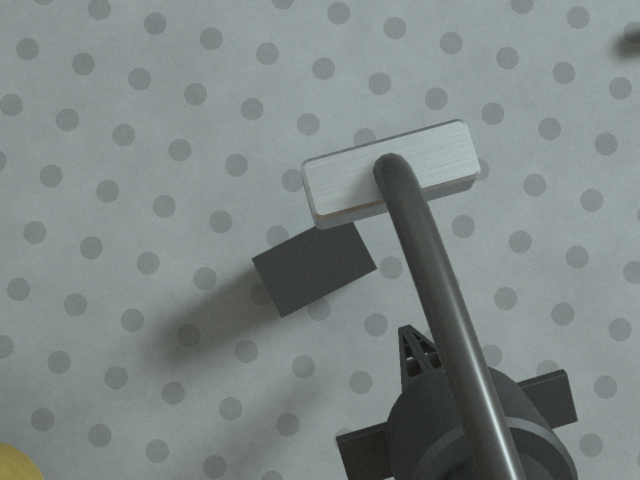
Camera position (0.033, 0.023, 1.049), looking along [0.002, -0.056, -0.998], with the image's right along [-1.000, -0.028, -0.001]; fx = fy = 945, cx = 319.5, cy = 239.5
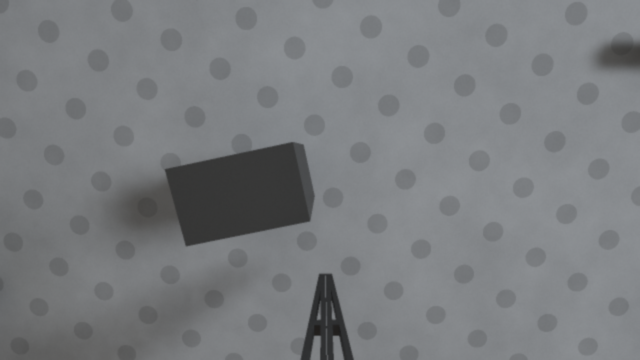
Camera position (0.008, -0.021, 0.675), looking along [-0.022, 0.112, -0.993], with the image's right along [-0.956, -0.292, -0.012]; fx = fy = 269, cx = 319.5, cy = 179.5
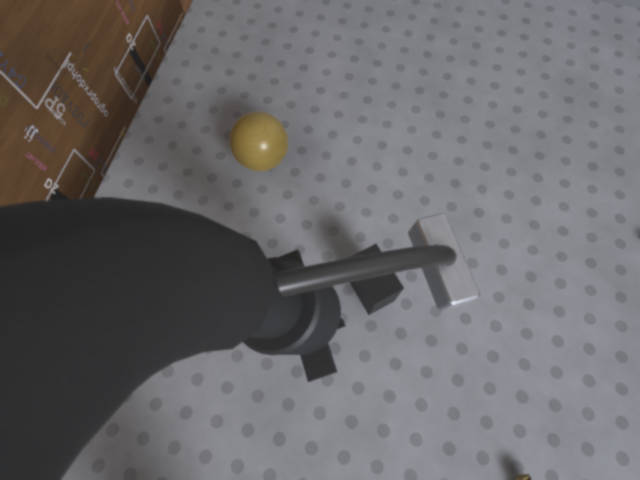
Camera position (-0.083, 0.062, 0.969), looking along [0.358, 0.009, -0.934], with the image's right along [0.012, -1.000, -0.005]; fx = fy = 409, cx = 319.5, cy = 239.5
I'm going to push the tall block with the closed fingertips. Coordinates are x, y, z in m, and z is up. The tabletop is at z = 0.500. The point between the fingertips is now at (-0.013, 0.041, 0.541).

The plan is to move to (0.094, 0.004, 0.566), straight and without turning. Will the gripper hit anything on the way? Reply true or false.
true

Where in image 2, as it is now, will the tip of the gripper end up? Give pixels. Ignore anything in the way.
(100, 147)

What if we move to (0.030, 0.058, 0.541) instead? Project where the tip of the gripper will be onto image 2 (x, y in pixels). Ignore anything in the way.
(237, 282)

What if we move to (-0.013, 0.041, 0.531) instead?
(325, 267)

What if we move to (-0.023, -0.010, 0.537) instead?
(373, 188)
